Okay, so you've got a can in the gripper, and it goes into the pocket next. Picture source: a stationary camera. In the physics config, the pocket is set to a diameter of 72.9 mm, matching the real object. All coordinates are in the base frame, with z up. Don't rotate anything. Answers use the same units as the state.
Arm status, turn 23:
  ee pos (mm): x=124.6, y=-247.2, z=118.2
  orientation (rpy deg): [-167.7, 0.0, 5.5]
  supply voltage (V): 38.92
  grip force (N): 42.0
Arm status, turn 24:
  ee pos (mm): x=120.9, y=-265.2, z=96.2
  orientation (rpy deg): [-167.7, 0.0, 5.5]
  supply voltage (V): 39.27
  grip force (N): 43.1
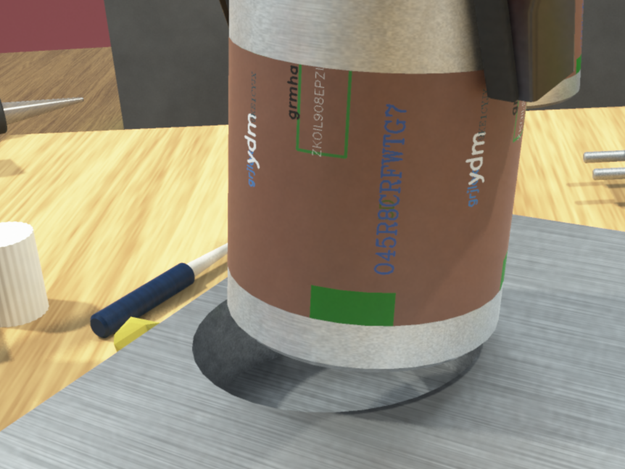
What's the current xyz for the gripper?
x=120.9, y=-265.2, z=96.2

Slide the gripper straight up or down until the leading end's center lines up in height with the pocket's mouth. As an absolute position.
x=120.9, y=-265.2, z=87.4
